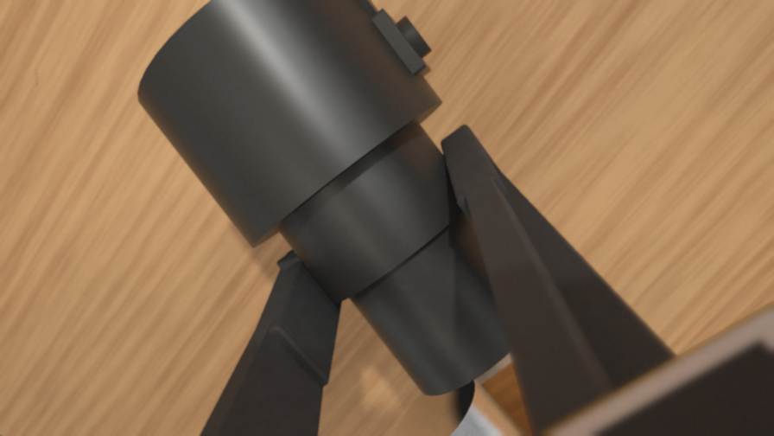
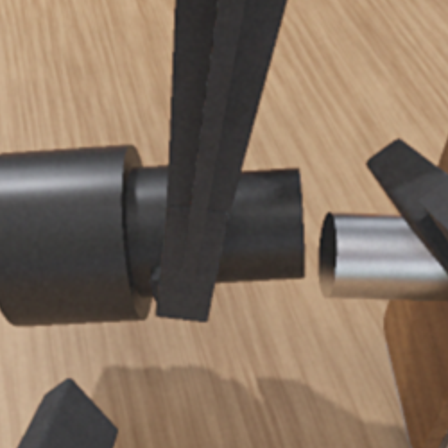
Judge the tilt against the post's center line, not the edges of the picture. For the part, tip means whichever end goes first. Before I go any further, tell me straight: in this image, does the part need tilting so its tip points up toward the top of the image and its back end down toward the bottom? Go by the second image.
No
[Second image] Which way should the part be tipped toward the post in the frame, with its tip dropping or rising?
dropping
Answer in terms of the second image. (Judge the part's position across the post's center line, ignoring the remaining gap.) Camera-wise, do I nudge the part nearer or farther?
nearer
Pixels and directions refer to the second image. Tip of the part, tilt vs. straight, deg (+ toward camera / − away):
9.2°
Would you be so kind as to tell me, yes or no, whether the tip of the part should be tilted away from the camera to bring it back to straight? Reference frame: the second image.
Yes
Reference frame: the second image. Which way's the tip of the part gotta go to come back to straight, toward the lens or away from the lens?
Away
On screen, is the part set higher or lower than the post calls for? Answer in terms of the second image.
higher
